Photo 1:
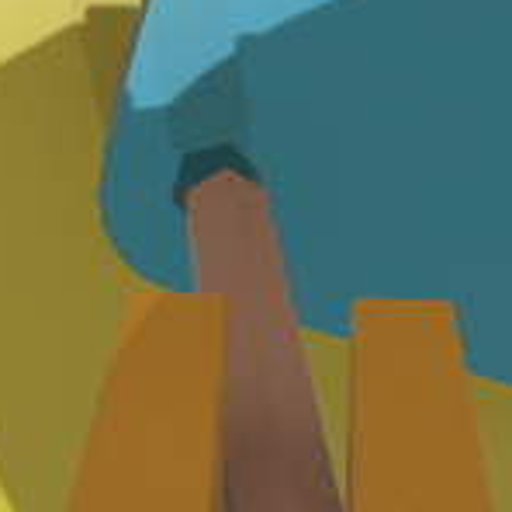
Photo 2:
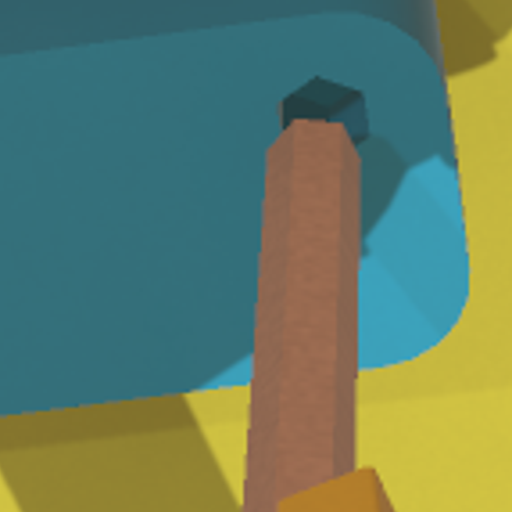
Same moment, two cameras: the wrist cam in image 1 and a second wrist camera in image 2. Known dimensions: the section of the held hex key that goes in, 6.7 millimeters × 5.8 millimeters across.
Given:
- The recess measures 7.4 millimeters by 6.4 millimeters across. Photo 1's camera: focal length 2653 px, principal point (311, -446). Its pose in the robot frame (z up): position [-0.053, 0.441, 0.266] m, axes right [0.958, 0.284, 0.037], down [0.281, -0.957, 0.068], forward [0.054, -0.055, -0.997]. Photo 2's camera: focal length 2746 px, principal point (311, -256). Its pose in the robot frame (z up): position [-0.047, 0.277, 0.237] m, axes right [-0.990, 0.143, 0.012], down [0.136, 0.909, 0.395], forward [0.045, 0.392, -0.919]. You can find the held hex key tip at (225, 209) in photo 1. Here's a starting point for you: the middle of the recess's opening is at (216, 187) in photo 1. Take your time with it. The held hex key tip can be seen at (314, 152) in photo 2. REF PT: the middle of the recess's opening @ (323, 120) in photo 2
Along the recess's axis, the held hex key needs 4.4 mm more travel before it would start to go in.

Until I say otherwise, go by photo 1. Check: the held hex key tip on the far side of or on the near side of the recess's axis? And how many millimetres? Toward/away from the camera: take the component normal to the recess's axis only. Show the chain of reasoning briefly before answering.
Photo 1: leading end at (225, 209), recess at (216, 187)
Photo 2: leading end at (314, 152), recess at (323, 120)
Let g be the gap along the axis, d the offset away from photo 1's camera, and s the offset to the right in photo 1
s ≈ 0.6 mm
In photo 1 it looks 1.6 mm out along the axis: 0.3 g + 0.96 d = 1.6
In photo 2 it looks 2.2 mm out along the axis: 0.52 g - 0.79 d + 0.34 s = 2.2
Solving: g = 4.3 mm, d = 0.3 mm
Answer: Far side, 0.3 mm

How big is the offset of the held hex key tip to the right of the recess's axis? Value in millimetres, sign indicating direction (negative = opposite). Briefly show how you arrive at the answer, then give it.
Leading end at (225, 209), recess at (216, 187)
Gap along the axis ≈ 4.4 mm
Pushed straight in, it lands at (225, 191)
Its miss has a component of 8.3 px right
Scale that way ≈ 12.91 px/mm
Offset = 8.3 / 12.91 = 0.6 mm
Answer: 0.6

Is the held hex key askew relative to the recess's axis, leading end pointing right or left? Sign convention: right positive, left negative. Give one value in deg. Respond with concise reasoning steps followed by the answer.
Leading end at (225, 209)
50 mm back along its center line: (273, 466)
If it were straight, that would be at (229, 485)
The difference has a component of 44.8 px right
At about 17.52 px/mm, that's 44.8 / 17.52 = 2.6 mm
Its back end leans asin(2.6 / 50) = 3° that way, so its leading end points left
Answer: -3

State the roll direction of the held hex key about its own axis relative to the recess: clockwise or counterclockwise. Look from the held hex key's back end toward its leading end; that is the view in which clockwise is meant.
Counterclockwise

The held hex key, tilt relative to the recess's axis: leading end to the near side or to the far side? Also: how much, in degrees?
Far side, 1 deg

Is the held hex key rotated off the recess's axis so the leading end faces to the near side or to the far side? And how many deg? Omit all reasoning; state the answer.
Far side, 1 deg

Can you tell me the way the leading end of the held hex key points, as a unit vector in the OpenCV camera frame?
[-0.09, -0.05, 1.00]

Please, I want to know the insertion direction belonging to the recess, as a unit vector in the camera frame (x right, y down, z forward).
[-0.04, -0.07, 1.00]

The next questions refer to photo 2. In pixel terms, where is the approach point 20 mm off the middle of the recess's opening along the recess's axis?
(328, 277)

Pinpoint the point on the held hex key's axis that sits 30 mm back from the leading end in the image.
(302, 428)

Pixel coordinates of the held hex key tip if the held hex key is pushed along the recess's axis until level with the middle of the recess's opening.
(313, 119)
